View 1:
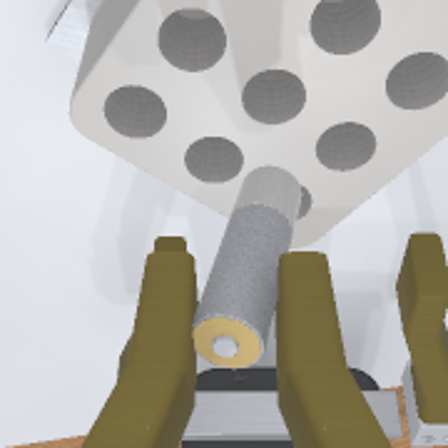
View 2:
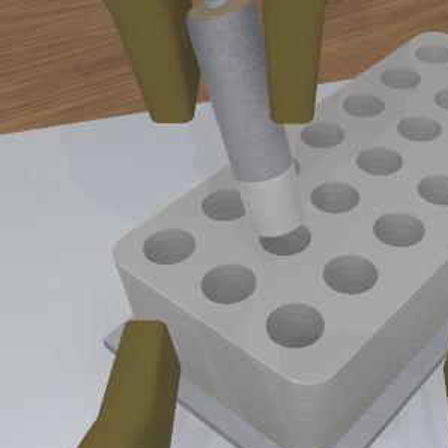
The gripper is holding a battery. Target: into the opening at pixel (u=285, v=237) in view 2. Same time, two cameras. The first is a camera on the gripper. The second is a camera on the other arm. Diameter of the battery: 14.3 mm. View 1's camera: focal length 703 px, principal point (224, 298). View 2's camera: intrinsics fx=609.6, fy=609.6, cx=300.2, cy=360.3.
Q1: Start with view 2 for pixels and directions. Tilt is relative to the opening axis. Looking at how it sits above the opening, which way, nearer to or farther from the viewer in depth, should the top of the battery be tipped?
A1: Toward the viewer
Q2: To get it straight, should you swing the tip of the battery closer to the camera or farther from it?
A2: farther
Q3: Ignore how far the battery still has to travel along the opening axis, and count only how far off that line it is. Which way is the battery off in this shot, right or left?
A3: It's off to the left.
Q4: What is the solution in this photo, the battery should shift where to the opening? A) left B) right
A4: B
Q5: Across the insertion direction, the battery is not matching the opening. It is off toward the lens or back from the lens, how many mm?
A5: Toward the lens, 14 mm.
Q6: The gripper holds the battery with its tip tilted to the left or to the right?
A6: The tip is tilted to the right.
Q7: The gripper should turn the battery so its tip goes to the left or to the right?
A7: So the tip goes to the left.
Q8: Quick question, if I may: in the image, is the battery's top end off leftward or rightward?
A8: It is off 11° leftward.
